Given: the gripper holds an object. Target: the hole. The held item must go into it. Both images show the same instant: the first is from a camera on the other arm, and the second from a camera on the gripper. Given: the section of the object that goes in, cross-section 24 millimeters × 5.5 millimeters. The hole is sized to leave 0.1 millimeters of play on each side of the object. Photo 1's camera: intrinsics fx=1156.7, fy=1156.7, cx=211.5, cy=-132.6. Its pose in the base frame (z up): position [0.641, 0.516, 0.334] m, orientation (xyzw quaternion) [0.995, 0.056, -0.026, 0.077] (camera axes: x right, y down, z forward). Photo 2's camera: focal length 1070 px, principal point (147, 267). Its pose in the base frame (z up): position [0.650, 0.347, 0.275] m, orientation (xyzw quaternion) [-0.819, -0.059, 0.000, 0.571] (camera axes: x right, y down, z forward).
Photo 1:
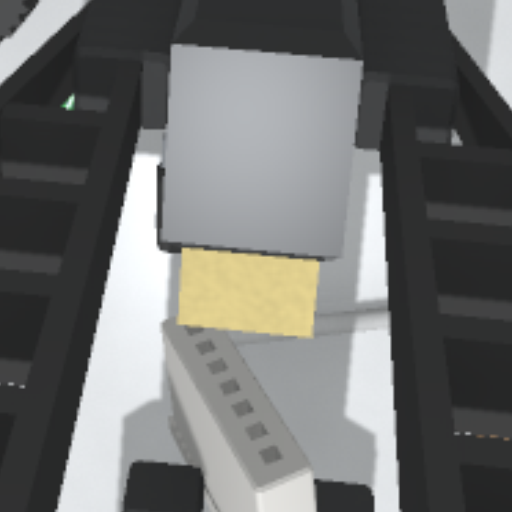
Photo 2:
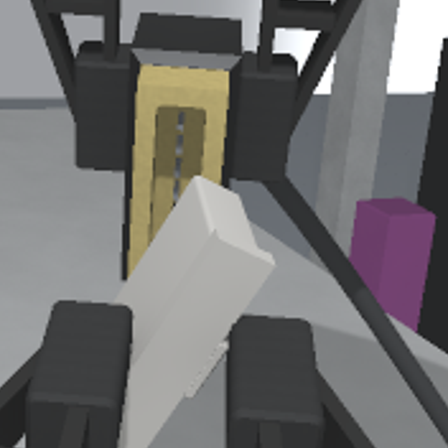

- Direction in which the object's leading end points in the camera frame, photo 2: [-0.09, -0.51, 0.86]

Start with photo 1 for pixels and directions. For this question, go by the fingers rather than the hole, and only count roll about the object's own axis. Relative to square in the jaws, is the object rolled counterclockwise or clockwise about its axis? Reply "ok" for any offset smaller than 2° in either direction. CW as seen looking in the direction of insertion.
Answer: Clockwise
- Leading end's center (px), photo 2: (158, 275)
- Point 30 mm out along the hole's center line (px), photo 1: (231, 490)

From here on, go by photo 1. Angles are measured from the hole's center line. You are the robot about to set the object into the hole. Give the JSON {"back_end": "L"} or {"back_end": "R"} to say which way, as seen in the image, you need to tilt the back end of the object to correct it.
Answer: {"back_end": "L"}

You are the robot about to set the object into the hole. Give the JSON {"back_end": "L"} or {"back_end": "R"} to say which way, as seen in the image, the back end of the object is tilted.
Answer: {"back_end": "R"}
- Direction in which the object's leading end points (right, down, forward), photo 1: [-0.10, -0.94, -0.31]
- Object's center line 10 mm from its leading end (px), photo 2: (168, 329)
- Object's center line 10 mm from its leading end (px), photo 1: (239, 470)

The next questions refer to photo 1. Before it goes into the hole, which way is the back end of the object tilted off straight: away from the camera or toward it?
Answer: The back end is tilted 2° away from the camera.

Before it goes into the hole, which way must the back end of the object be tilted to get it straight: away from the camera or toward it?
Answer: The back end must be tilted 2° toward the camera.
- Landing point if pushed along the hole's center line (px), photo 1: (242, 220)
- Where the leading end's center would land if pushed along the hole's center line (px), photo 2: (167, 202)

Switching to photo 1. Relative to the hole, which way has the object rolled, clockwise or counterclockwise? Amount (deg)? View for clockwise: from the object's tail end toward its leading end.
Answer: Clockwise, 27°
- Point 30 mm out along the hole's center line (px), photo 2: (160, 337)
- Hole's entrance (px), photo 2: (174, 203)
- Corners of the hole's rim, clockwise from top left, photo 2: (156, 104), (206, 108), (191, 293), (145, 289)
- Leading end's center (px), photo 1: (229, 386)
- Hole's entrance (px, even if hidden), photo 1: (252, 222)

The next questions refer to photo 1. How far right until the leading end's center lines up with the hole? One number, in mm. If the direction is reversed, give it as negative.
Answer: 1

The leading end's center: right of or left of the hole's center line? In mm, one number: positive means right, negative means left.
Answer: -1

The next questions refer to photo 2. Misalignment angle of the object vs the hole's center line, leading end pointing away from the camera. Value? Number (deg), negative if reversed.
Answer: -1
